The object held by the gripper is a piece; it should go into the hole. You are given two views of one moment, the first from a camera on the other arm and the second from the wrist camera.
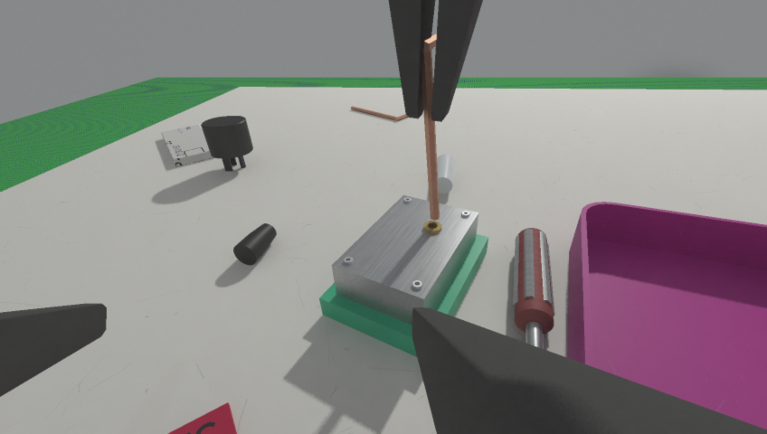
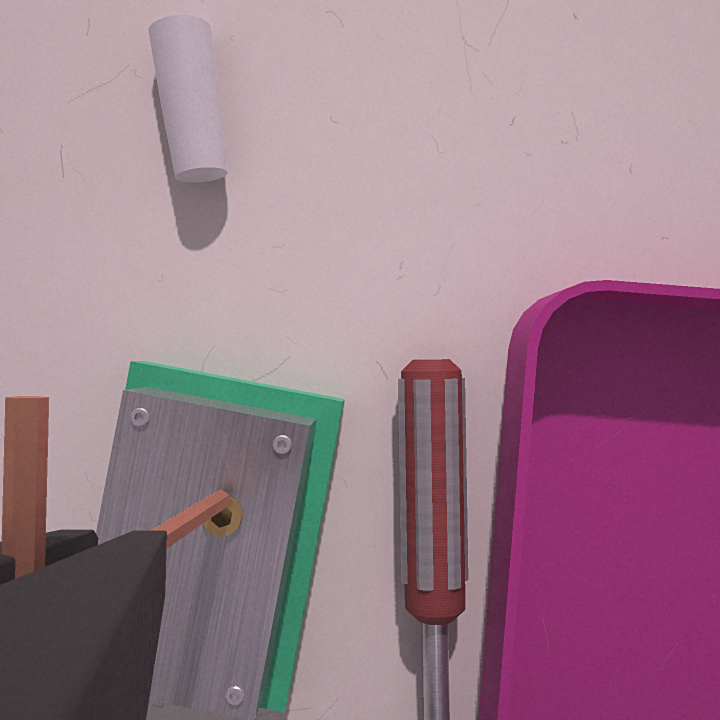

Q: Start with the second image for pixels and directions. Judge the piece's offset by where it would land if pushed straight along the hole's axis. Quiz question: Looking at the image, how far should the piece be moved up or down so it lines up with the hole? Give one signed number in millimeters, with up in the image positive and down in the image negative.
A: -4 mm
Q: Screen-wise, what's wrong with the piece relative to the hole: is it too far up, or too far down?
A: It's too far up on the screen.
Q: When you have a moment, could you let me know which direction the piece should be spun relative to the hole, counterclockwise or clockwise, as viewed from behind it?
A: Clockwise
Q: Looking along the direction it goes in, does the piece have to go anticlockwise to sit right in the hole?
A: No
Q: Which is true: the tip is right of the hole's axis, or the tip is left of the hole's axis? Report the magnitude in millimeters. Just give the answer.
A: 0 mm
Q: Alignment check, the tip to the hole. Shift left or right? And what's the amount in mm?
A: 0 mm
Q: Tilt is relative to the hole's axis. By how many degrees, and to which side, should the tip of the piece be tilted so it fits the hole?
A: 5° to the left
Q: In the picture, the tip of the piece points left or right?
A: right
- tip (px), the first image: (435, 218)
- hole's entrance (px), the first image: (432, 225)
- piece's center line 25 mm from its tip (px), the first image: (432, 173)
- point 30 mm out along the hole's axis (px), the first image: (434, 172)
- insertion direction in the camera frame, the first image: [0.05, 0.84, 0.54]
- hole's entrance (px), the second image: (221, 516)
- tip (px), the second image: (220, 499)
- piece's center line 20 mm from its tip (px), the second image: (191, 518)
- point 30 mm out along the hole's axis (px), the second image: (187, 550)
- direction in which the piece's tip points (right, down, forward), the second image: [0.11, 0.01, 0.99]
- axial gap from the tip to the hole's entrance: 2 mm
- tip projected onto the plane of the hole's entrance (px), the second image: (222, 497)
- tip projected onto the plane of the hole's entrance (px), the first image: (434, 221)
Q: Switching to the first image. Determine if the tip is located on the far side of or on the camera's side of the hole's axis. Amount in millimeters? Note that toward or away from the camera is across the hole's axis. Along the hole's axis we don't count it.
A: 4 mm to the far side
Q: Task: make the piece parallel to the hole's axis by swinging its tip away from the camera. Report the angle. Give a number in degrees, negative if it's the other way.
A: +1
